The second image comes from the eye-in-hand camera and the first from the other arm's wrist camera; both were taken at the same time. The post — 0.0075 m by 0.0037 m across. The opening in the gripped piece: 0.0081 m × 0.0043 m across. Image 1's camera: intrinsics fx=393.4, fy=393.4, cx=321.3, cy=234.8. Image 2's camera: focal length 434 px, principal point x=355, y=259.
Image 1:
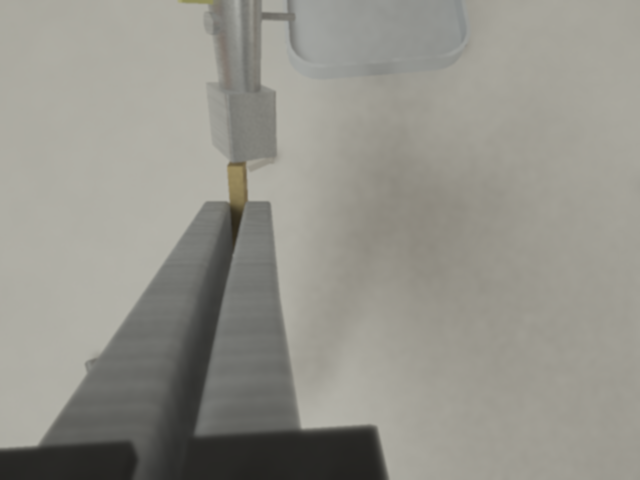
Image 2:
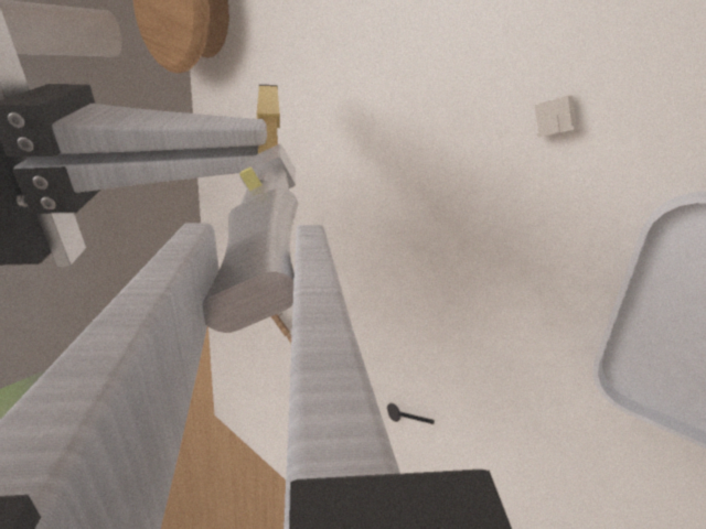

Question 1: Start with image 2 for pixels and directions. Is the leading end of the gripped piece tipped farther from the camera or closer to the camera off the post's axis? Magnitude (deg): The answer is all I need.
farther, 0.1°
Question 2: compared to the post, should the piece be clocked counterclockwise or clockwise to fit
clockwise
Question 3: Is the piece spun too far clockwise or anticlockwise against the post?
anticlockwise
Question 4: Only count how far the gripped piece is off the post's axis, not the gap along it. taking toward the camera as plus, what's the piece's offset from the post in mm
-1.7 mm
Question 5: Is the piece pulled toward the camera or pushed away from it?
pushed
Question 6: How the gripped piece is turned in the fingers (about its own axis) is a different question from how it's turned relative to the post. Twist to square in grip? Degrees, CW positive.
+27.6°
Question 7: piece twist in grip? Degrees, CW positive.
-27.6°
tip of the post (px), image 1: x=236, y=161
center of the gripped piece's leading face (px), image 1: x=243, y=150
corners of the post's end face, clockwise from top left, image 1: x=231, y=157, x=246, y=157, x=242, y=166, x=226, y=166
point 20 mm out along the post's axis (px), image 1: x=231, y=74
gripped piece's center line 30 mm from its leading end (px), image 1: x=234, y=8
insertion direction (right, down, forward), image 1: [-0.04, 0.89, 0.45]
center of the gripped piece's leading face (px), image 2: x=270, y=165
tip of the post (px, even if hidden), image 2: x=268, y=158
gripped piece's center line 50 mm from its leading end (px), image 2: x=260, y=229
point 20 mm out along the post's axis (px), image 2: x=268, y=178
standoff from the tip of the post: 2.8 mm
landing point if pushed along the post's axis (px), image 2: x=270, y=163
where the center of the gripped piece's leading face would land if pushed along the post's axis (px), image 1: x=244, y=161
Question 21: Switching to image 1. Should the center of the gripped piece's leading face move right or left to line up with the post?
left
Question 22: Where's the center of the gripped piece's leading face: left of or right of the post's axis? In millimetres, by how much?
right, 1.8 mm
